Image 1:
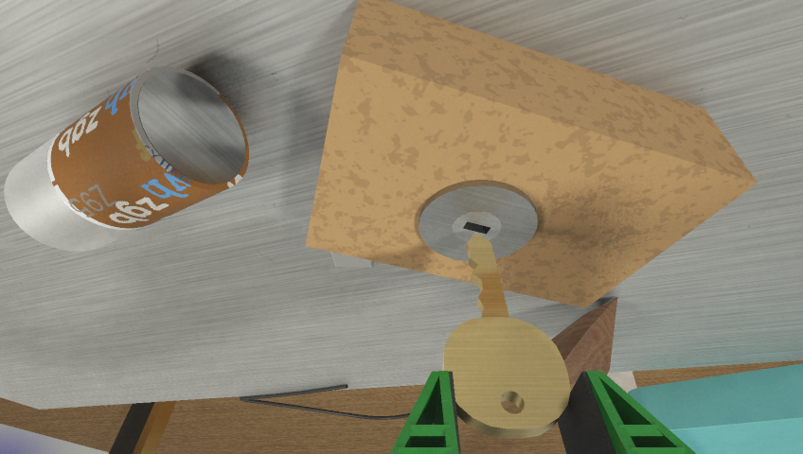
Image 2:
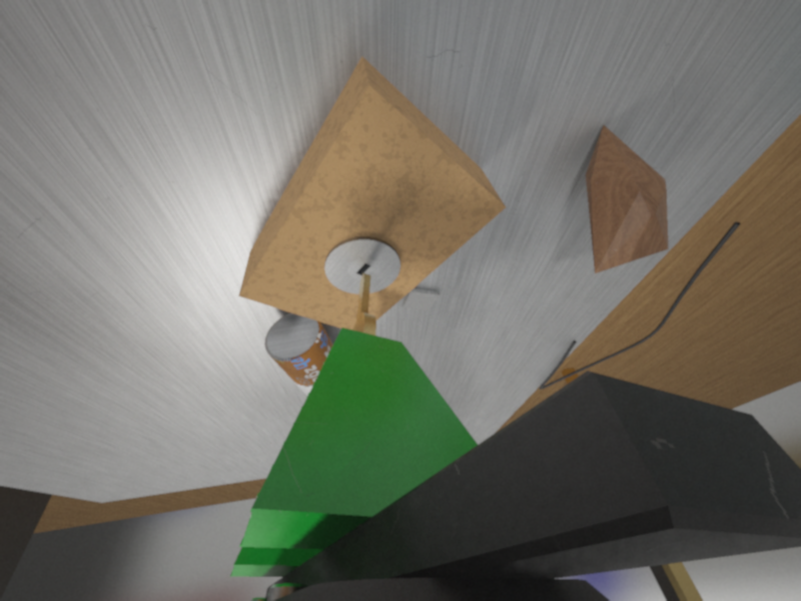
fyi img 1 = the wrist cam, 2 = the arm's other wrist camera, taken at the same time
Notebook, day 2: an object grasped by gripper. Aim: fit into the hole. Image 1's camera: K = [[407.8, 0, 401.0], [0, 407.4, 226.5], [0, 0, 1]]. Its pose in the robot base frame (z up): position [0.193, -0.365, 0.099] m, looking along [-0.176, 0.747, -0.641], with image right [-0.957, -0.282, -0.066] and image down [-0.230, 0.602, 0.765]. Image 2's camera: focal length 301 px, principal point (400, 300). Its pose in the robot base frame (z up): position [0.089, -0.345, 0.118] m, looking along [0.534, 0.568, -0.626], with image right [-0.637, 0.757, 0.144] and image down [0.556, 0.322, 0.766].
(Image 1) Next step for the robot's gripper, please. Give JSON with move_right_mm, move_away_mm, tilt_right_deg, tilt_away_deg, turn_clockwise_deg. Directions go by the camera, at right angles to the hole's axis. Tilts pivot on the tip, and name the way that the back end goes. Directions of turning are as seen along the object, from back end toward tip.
{"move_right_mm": 0.4, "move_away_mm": -0.7, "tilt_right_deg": -5, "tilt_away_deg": 8, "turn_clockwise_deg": 17}
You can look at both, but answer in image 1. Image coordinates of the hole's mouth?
(476, 227)
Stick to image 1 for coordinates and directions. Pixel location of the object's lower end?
(476, 238)
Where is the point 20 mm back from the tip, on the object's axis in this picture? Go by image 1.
(488, 301)
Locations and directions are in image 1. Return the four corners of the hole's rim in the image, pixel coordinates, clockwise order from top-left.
(467, 221), (491, 227), (486, 234), (462, 228)
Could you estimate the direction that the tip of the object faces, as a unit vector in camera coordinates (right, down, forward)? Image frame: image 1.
[0.00, -0.66, 0.76]
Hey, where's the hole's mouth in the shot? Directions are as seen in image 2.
(363, 269)
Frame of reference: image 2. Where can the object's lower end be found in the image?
(365, 275)
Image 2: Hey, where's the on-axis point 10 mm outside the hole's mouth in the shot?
(365, 287)
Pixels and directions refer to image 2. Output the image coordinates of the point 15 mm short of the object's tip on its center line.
(363, 301)
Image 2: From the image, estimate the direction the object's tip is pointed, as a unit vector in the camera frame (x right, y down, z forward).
[-0.02, -0.69, 0.72]
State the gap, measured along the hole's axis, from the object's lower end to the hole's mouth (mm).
3
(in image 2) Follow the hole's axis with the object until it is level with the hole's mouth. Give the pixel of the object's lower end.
(365, 270)
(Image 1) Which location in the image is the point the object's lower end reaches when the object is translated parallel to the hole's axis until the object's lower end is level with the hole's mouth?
(475, 229)
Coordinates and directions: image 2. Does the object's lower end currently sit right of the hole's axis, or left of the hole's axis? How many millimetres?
1 mm right
